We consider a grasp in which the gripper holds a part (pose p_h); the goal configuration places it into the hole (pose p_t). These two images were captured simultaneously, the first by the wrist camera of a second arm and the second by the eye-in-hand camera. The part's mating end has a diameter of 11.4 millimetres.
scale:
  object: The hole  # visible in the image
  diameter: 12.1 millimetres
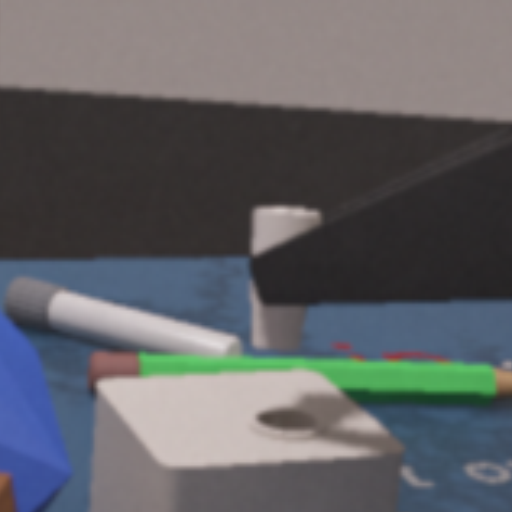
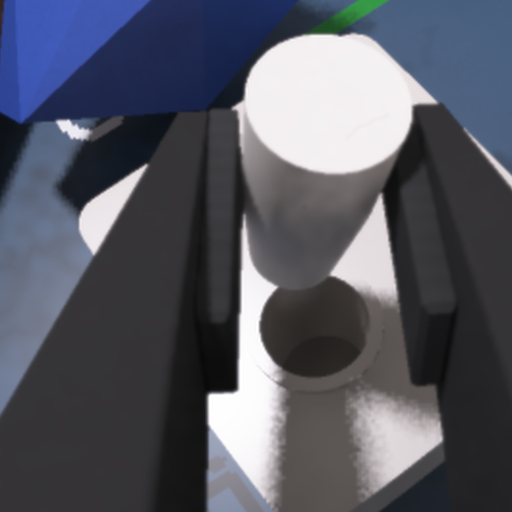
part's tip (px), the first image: x=276, y=346
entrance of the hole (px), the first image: x=286, y=420
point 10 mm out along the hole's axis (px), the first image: x=292, y=369
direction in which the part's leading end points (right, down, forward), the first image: [-0.08, 0.98, 0.17]
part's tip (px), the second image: x=293, y=248
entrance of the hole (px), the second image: x=314, y=324
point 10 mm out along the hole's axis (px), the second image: x=308, y=294
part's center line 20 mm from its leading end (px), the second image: x=320, y=136
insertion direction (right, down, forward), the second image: [0.11, 0.59, 0.80]
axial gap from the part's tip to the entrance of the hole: 14.3 mm
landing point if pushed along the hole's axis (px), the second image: x=304, y=297
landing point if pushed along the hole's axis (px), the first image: x=268, y=419
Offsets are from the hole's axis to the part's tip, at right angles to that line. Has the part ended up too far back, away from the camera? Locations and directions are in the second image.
Yes
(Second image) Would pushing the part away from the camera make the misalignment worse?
Yes
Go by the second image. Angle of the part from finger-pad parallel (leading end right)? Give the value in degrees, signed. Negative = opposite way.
-6.3
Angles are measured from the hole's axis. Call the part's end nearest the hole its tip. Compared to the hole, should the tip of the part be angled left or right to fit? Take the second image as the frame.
Right.
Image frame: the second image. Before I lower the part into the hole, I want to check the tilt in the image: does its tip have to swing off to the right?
Yes
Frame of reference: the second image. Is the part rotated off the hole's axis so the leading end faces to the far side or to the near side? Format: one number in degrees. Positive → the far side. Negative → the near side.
-0.9
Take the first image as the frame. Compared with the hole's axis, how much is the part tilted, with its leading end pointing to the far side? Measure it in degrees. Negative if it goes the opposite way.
-11.1
